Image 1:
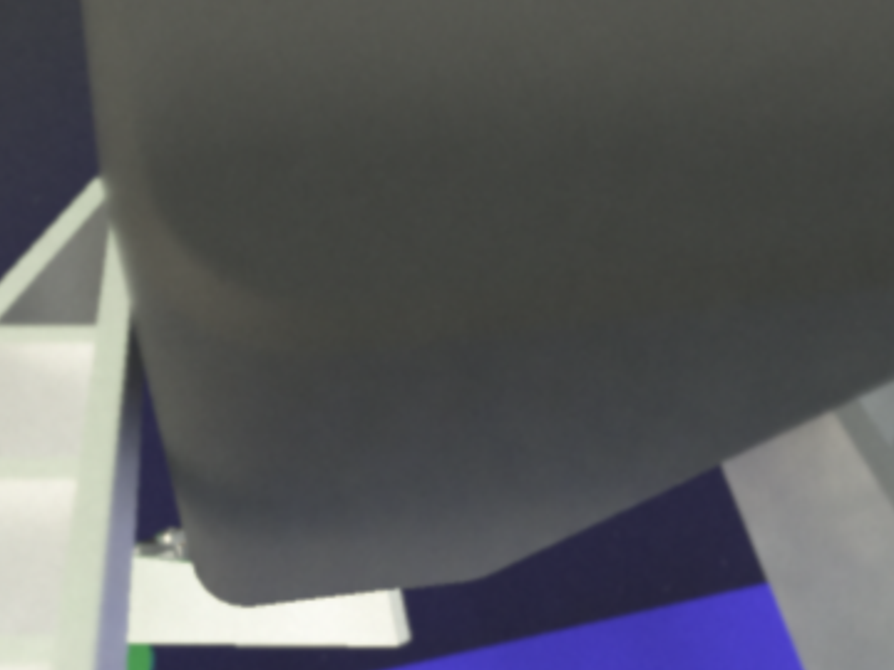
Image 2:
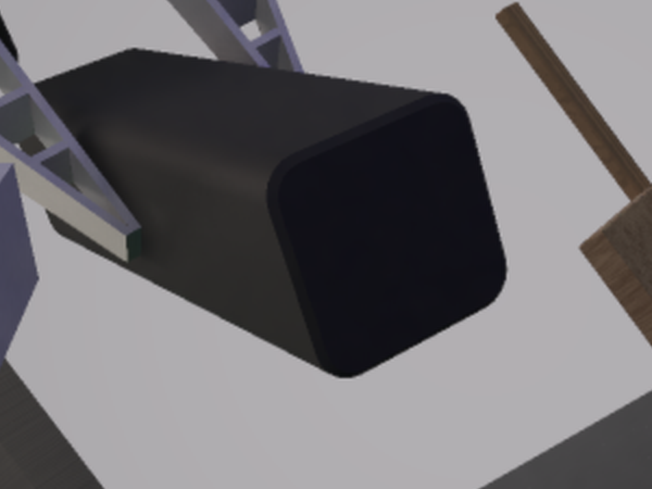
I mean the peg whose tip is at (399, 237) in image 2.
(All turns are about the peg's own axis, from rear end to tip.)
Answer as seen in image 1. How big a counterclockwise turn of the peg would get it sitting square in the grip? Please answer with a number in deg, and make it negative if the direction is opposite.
-6

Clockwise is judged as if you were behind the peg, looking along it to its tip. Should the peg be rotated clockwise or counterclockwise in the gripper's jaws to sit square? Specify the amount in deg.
clockwise, 6°
